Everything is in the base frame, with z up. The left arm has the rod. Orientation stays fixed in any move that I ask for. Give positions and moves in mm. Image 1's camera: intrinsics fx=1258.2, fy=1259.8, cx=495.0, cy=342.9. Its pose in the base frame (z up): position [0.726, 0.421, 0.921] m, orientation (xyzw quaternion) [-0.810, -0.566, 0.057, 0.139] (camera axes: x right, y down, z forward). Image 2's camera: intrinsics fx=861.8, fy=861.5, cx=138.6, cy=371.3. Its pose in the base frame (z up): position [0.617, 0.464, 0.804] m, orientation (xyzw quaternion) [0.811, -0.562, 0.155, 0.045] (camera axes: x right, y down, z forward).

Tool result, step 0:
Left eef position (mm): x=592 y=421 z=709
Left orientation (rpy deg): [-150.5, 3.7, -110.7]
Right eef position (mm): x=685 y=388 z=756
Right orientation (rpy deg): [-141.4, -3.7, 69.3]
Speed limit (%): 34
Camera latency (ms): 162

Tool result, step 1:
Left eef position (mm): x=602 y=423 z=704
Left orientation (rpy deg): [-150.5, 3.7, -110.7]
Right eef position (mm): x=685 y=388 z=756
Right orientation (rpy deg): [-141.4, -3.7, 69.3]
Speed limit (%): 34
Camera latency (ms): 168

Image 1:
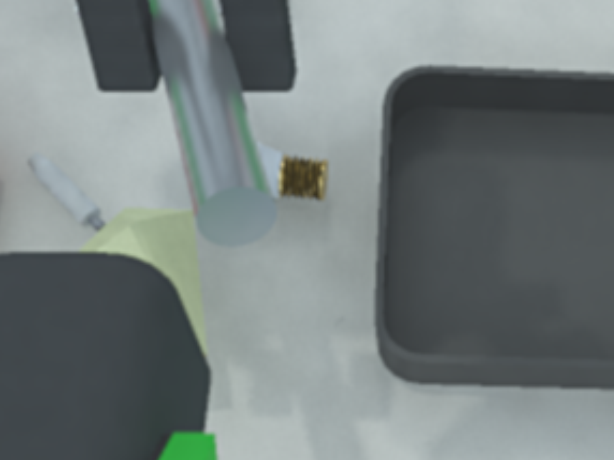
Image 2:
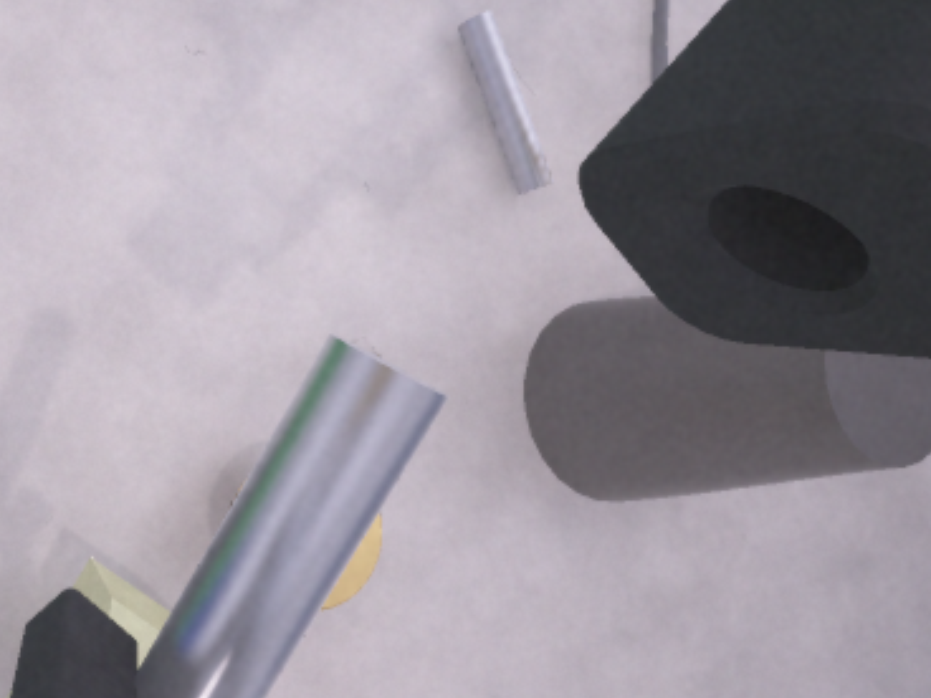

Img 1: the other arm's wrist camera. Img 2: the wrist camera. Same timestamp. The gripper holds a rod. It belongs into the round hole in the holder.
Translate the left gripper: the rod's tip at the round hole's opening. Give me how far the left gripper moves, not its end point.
x=18 y=-22 z=19

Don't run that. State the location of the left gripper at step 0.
x=592 y=421 z=709

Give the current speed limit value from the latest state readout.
34%
